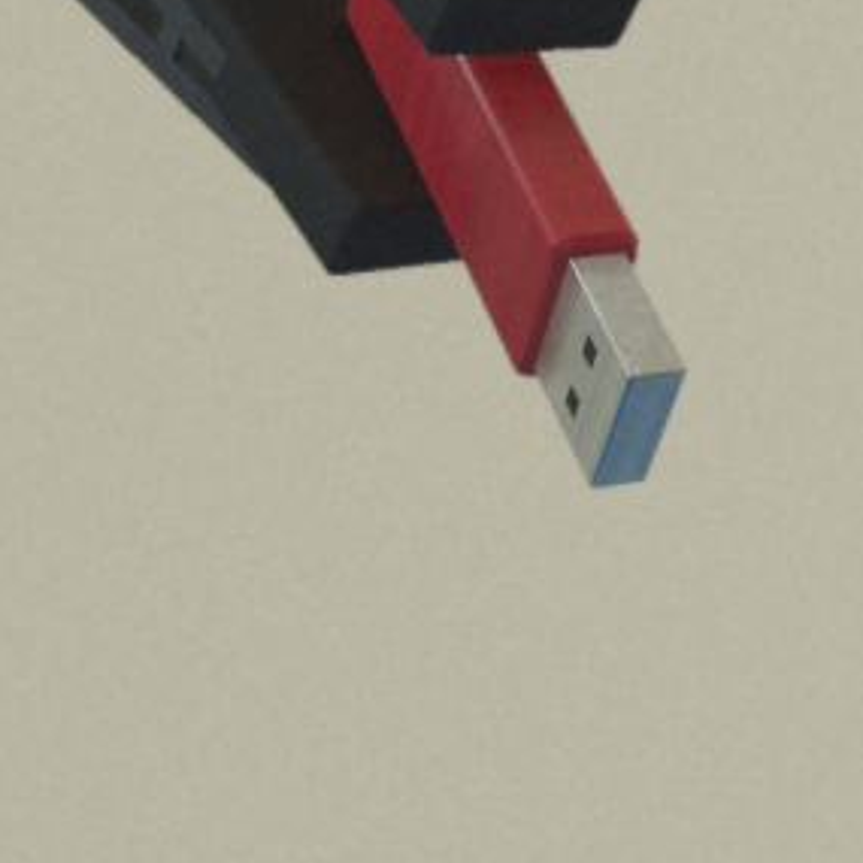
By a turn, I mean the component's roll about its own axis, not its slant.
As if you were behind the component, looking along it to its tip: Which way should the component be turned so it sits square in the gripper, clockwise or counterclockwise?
Counterclockwise
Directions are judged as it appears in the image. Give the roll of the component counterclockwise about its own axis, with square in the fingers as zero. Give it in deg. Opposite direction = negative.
10
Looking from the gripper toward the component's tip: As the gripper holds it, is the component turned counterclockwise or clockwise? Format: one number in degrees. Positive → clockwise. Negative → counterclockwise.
10
